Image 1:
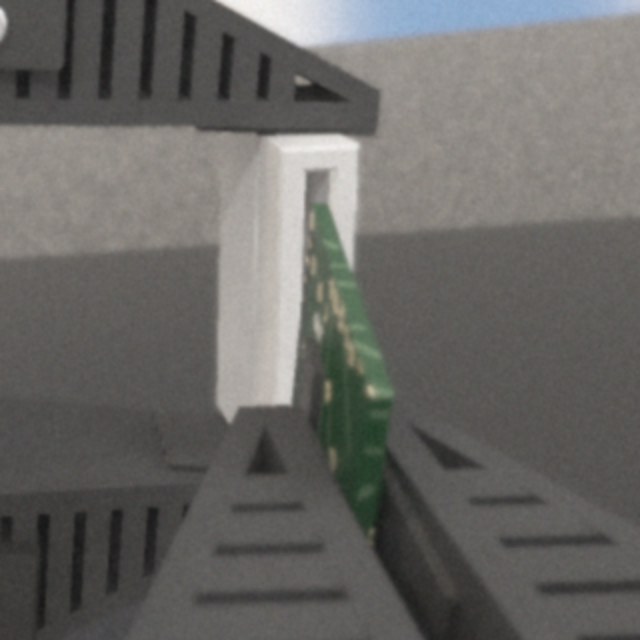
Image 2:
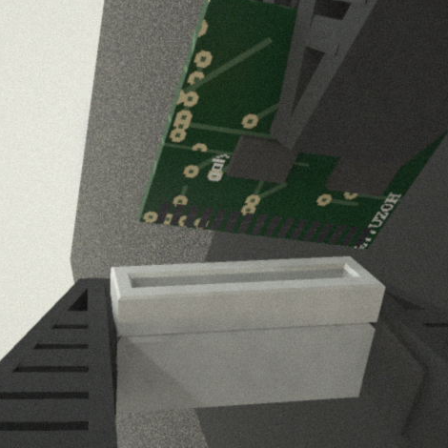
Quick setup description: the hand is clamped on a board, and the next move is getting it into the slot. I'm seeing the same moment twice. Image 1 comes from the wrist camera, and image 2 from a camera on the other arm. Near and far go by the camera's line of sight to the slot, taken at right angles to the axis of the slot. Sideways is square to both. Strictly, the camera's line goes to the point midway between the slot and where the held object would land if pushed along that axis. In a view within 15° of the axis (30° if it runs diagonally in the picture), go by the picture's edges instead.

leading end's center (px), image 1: (303,352)
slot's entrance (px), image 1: (313,325)
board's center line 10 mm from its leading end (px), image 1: (316,413)
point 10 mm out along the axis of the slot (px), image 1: (350,361)
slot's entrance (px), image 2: (243,274)
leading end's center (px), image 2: (255,233)
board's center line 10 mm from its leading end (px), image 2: (283,176)
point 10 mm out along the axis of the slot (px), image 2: (250,219)
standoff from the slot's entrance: 10.5 mm
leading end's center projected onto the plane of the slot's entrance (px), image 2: (247,295)
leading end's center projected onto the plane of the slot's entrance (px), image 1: (269,315)
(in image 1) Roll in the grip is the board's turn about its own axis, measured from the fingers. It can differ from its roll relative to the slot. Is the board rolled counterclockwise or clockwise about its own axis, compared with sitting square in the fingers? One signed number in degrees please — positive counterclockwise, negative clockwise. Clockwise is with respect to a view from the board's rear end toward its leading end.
0
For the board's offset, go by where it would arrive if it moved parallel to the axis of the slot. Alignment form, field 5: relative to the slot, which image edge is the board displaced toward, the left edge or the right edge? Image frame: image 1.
Left edge
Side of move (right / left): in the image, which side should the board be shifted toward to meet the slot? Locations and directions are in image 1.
Right
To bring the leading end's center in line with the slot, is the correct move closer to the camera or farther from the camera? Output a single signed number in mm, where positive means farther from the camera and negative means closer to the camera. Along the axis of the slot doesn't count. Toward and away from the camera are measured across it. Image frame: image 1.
4.7
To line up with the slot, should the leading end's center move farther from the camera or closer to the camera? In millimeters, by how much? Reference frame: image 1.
4.7 mm farther
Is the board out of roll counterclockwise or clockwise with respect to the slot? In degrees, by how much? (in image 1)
1° clockwise
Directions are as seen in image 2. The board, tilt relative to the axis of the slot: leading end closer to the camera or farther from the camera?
farther
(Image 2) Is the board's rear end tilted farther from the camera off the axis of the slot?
no
